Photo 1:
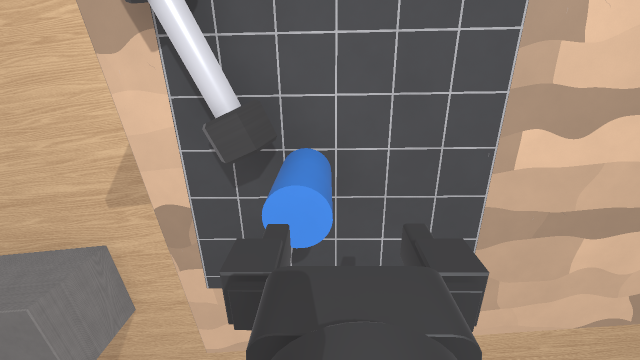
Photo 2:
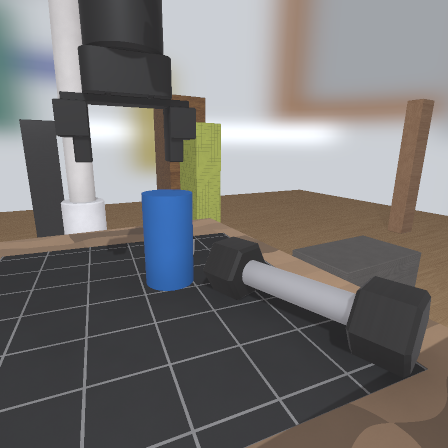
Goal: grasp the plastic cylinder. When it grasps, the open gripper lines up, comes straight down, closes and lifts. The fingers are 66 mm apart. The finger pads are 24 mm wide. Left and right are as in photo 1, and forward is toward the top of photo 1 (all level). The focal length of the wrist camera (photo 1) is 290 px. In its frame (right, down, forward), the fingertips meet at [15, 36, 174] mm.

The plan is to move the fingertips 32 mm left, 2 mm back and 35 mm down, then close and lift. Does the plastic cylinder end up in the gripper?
Yes

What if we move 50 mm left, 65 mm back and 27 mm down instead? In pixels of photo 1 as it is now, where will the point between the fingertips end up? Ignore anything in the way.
[276, 291]

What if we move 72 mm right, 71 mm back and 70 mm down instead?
[417, 265]

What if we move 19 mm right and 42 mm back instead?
[372, 296]

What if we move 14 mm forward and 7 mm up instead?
[347, 225]

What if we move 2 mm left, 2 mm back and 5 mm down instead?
[342, 238]

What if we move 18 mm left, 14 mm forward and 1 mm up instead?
[314, 220]

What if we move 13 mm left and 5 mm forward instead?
[324, 232]

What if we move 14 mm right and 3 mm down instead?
[368, 237]
